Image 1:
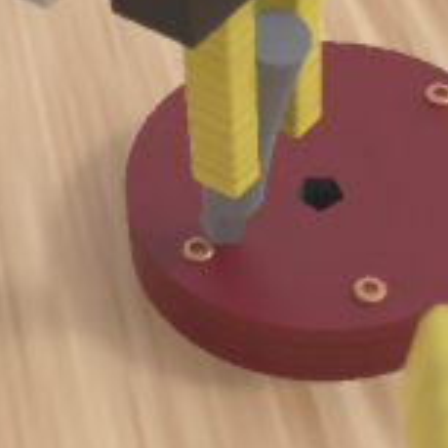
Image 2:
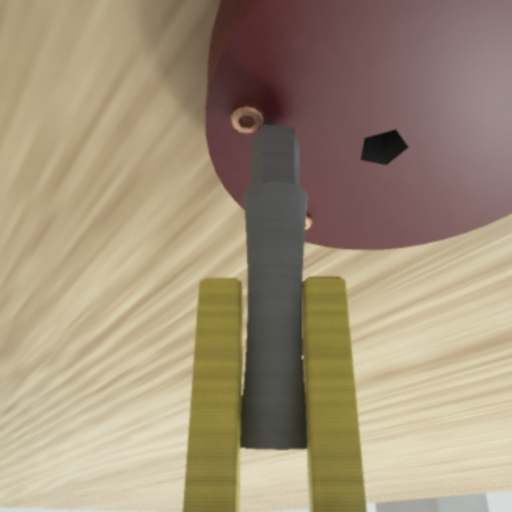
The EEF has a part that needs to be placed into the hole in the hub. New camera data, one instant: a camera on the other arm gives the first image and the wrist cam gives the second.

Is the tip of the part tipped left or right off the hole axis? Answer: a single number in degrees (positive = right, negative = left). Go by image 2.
4
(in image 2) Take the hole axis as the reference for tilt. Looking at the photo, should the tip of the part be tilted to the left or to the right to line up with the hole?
To the left.
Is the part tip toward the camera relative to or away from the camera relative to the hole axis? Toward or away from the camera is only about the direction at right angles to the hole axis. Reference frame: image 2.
Toward
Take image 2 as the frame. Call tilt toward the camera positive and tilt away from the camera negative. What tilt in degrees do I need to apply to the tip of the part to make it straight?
-13°
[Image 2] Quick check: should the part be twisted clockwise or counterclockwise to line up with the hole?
counterclockwise
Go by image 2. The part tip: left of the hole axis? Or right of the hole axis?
Left
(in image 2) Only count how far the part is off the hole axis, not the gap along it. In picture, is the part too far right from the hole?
No
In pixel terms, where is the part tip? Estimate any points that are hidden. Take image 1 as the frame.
(222, 227)
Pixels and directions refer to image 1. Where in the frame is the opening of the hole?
(319, 192)
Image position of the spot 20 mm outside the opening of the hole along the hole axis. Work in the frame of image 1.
(324, 118)
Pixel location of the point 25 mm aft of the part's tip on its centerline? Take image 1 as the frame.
(243, 151)
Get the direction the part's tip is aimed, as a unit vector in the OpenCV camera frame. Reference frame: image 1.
[-0.08, 0.42, 0.90]
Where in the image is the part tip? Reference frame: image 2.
(276, 137)
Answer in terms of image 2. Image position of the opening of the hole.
(383, 148)
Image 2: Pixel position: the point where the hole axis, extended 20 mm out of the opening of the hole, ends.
(396, 229)
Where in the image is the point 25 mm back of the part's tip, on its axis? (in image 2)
(275, 265)
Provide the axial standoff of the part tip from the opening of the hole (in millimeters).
4.0
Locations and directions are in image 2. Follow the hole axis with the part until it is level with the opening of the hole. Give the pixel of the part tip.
(275, 121)
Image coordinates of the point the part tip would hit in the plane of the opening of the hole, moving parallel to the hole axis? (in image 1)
(222, 241)
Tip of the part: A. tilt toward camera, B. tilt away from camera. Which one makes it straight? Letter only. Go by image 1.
A
